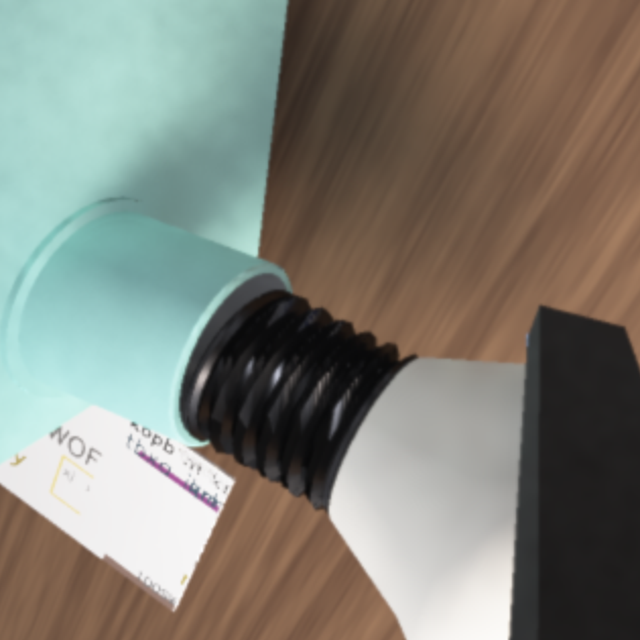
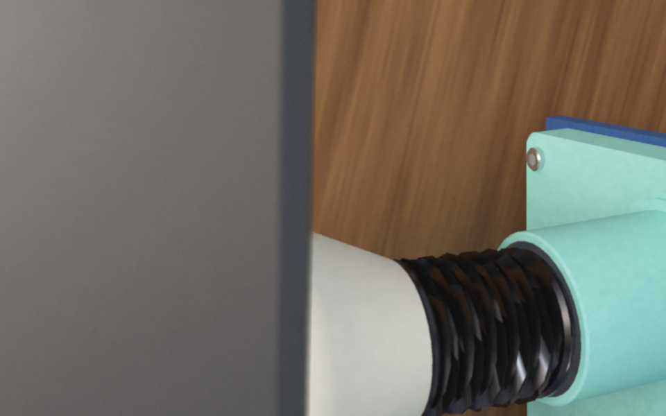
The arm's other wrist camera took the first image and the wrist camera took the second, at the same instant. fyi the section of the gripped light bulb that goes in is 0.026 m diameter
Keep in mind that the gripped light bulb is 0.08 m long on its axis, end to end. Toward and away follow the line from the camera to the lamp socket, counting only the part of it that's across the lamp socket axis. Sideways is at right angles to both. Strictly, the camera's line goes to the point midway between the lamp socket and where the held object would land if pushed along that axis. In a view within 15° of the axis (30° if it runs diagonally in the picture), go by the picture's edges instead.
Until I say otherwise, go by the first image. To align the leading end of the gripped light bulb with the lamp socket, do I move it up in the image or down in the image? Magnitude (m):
up, 0.0007 m
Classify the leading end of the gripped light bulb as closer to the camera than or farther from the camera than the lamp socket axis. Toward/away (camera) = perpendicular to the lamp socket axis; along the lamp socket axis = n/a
closer
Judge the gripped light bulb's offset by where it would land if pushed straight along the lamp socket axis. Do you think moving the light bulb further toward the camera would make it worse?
Yes
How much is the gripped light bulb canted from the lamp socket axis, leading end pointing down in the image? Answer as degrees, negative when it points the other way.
-6
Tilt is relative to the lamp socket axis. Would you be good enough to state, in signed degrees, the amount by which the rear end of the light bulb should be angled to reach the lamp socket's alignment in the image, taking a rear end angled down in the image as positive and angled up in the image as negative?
-6°
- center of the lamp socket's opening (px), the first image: (239, 354)
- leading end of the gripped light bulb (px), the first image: (241, 360)
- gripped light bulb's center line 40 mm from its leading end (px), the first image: (465, 483)
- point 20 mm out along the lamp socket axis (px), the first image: (351, 399)
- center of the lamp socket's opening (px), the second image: (532, 318)
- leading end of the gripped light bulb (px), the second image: (529, 322)
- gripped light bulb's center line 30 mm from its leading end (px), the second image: (367, 344)
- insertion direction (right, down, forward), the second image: [0.94, -0.14, 0.31]
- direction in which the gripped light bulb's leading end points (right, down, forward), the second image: [0.92, -0.06, 0.38]
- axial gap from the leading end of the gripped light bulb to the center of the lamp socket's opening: 0.0014 m
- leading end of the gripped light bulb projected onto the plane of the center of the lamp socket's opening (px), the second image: (536, 320)
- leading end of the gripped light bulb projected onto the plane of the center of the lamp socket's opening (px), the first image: (234, 357)
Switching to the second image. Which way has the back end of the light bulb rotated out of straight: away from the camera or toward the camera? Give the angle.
Toward the camera, 5°
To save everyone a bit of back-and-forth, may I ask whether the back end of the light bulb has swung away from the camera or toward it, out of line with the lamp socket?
Toward
